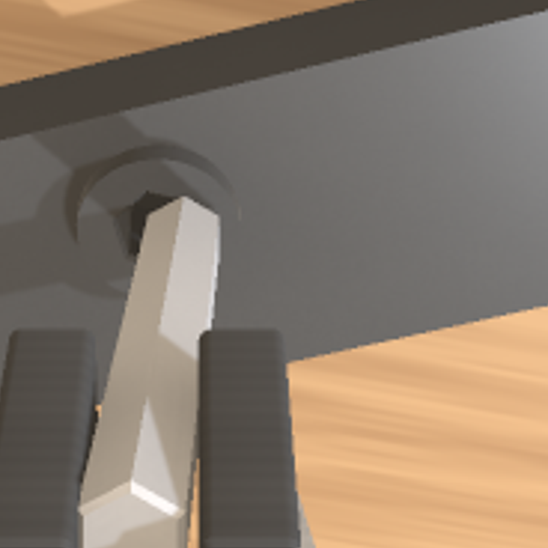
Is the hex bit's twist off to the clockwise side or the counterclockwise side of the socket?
clockwise
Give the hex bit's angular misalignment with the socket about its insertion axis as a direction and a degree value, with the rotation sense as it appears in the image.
clockwise 15 deg
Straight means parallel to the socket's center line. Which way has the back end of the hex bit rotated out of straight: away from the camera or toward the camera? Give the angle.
Toward the camera, 13°
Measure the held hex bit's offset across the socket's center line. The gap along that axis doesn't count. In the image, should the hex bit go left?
Yes
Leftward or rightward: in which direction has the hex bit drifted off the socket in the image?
Rightward
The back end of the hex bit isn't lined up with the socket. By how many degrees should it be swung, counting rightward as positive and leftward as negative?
+3°
